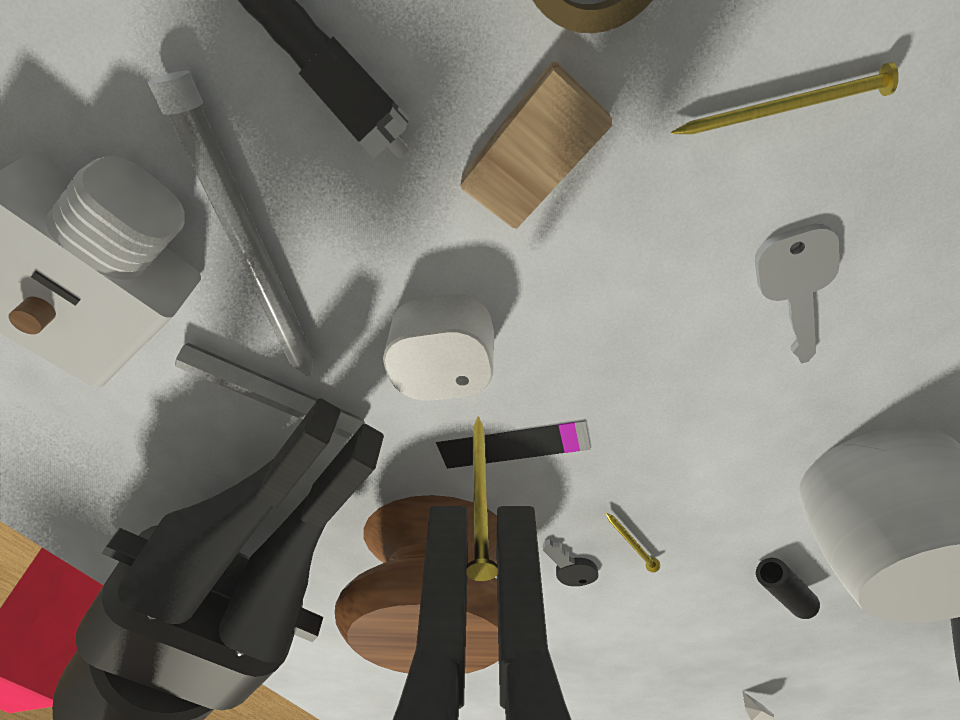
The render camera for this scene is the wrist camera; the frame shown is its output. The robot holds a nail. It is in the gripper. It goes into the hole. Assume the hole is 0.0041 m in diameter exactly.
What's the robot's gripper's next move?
Swing the nail's back end 2.8° to the left and 2.6° further from the camera, pivoting on its tip. Move the nail 5.4 mm to the left and 1.6 mm further from the camera. Then guide it straight in.
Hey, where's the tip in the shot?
[478, 416]
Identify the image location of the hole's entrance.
[462, 380]
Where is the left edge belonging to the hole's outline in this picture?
[455, 380]
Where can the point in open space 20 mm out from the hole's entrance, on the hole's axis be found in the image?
[458, 428]
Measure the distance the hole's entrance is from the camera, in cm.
17.6 cm
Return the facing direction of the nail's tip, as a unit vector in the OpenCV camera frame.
[-0.02, -0.62, 0.78]
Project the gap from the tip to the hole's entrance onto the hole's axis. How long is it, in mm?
16.5 mm
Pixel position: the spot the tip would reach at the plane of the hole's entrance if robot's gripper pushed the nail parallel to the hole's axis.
[480, 378]
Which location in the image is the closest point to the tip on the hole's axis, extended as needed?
[459, 419]
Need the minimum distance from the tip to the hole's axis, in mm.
5.6 mm
